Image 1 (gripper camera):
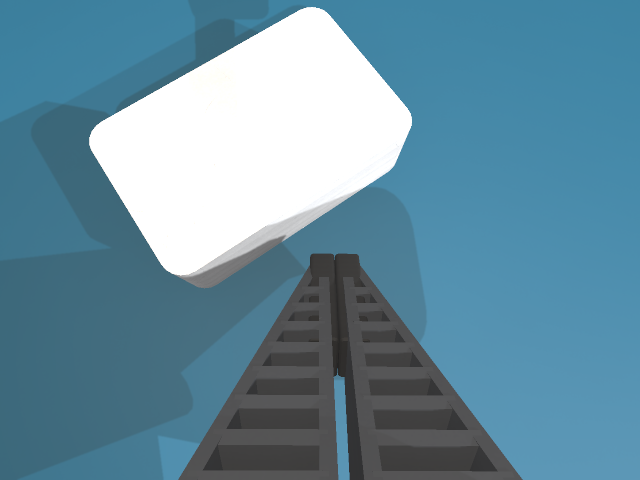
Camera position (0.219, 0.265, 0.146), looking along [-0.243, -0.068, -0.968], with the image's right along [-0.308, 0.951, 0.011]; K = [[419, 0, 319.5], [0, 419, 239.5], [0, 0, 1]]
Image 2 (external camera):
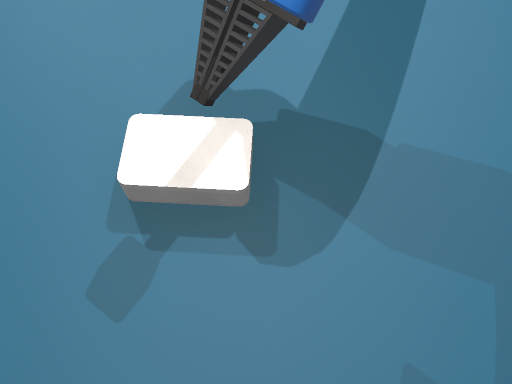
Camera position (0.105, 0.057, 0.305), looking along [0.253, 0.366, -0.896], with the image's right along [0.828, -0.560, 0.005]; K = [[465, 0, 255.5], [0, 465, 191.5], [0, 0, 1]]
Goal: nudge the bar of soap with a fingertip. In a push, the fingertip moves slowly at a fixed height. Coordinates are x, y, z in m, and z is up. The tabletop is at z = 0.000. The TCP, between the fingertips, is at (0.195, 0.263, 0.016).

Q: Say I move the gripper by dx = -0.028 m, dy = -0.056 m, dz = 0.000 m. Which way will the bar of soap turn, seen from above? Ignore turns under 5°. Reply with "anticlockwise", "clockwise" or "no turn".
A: clockwise

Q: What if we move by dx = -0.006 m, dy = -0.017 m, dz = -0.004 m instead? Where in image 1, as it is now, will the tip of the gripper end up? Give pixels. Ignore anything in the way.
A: (291, 239)

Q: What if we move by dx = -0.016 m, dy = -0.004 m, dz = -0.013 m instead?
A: (335, 232)

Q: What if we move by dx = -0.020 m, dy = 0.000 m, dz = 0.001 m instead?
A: (352, 212)
